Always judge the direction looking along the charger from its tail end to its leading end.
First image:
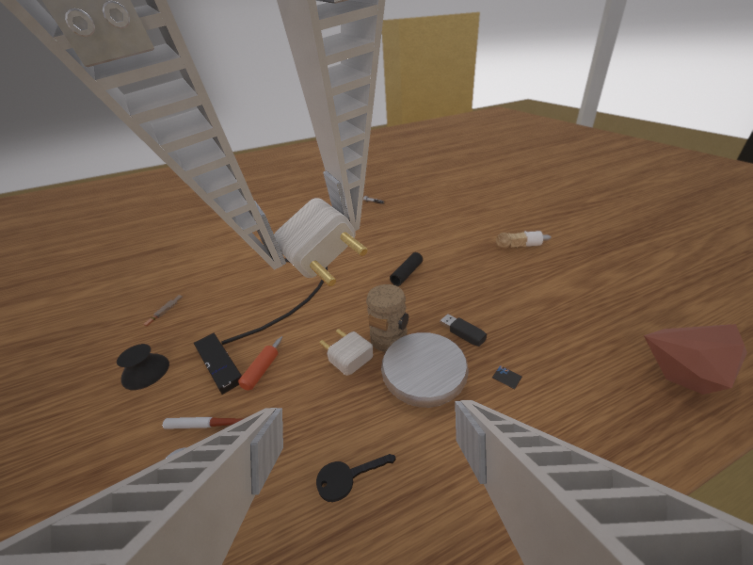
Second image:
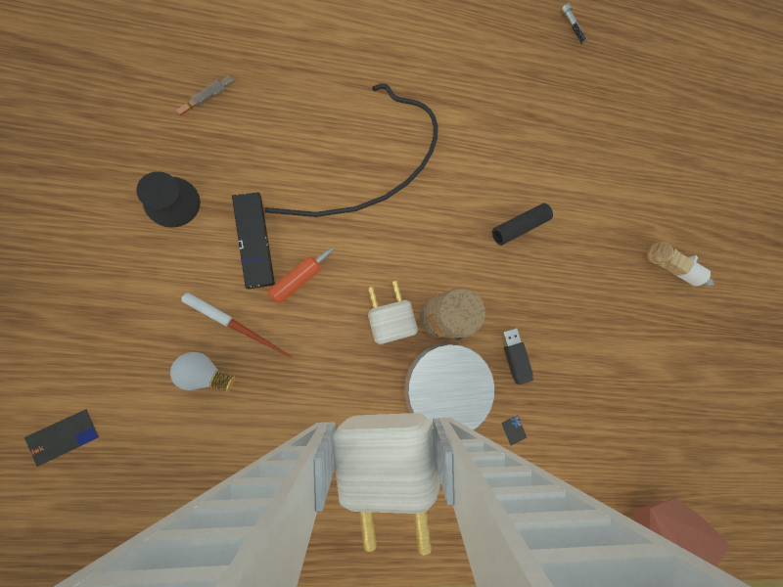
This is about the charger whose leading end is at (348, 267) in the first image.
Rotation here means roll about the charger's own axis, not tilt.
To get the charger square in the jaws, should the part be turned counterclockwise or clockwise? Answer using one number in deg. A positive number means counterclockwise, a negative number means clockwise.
18

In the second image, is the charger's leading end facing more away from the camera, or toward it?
away
